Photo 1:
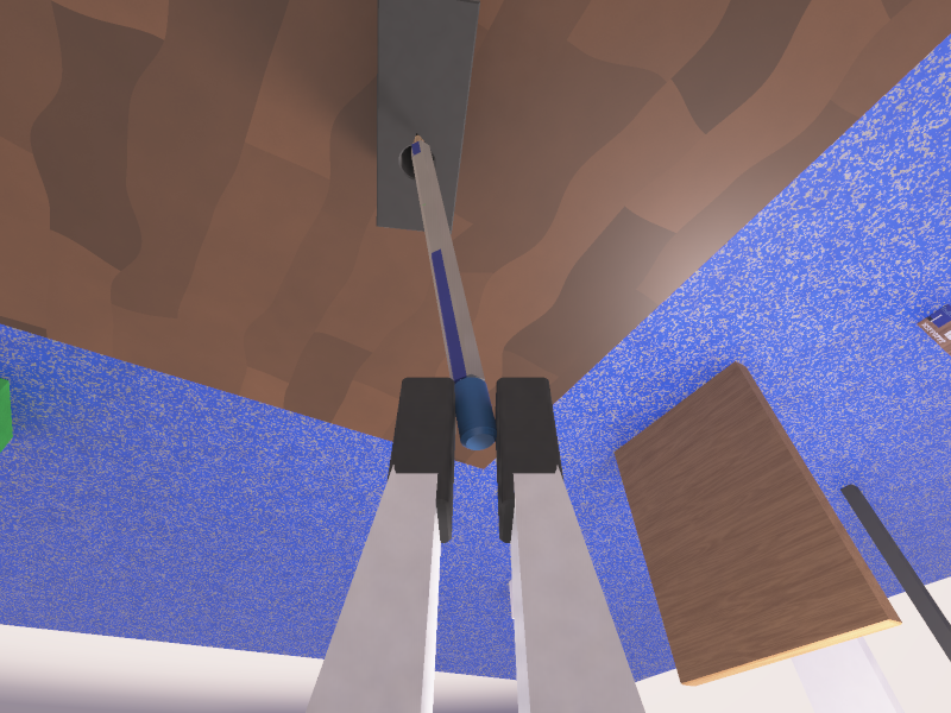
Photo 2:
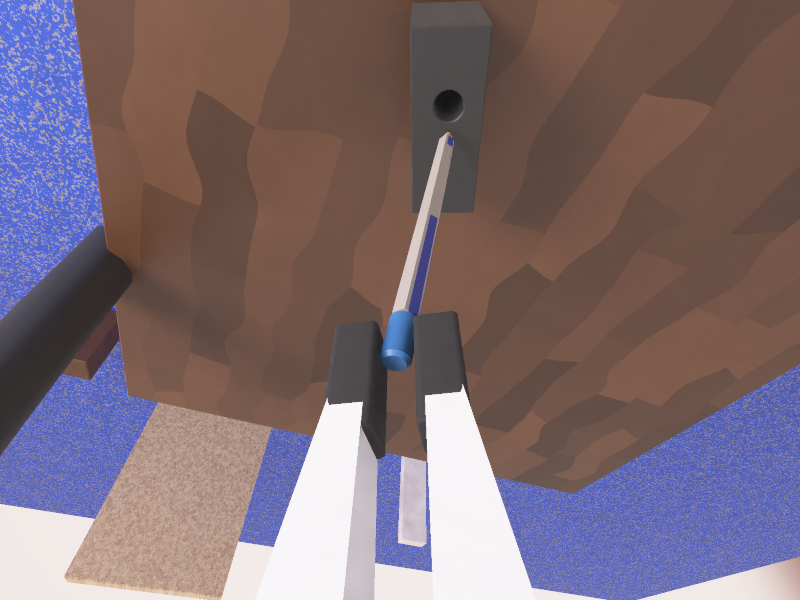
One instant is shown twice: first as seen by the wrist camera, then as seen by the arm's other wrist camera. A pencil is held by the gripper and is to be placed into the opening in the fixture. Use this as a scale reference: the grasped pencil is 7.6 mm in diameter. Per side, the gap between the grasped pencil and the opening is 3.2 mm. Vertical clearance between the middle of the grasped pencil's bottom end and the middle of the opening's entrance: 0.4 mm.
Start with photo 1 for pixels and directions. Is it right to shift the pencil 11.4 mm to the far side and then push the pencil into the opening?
No. Tilt the pencil's back end 8 degrees left, pivoting on its leading end. Then make that move, and push it straight in.
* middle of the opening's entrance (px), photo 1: x=417, y=162
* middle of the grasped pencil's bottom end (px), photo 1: x=417, y=134
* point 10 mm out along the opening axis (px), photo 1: x=416, y=173
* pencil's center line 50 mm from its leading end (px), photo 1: x=430, y=197
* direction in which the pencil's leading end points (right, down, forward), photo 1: [-0.17, -0.72, 0.67]
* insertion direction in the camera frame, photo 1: [-0.04, -0.70, 0.71]
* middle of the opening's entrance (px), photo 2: x=448, y=106
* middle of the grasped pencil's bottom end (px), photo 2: x=449, y=131
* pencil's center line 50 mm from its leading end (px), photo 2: x=438, y=177
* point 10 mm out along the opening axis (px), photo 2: x=449, y=114
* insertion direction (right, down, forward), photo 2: [0.04, -0.68, 0.73]
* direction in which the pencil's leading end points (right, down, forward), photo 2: [0.17, -0.66, 0.73]
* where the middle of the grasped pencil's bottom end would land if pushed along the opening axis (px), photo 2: x=449, y=131
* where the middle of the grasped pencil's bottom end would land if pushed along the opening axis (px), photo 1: x=417, y=133
